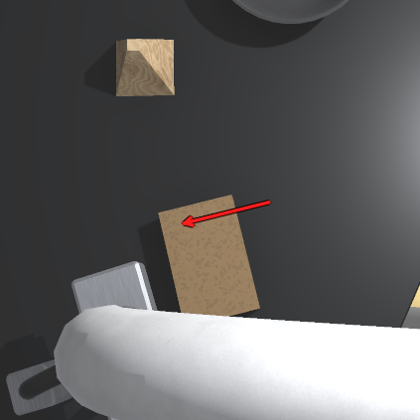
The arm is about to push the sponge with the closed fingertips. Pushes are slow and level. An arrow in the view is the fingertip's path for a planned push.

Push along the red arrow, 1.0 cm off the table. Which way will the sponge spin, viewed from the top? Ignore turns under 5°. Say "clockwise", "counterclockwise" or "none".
counterclockwise
